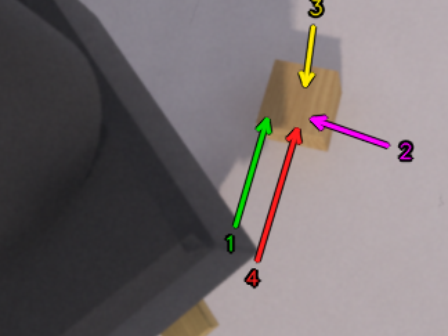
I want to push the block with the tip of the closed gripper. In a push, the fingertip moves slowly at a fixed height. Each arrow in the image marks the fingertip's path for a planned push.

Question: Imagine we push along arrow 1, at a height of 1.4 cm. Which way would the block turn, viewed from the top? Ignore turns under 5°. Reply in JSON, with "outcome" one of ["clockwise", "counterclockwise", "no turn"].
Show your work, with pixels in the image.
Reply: The push goes from (235, 226) to (266, 120).
In the image, it goes mostly up.
The center of mass is at (302, 106).
The push's line passes left of the center of mass.
Pushing up, left of the center of mass, turns it clockwise.
Answer: {"outcome": "clockwise"}
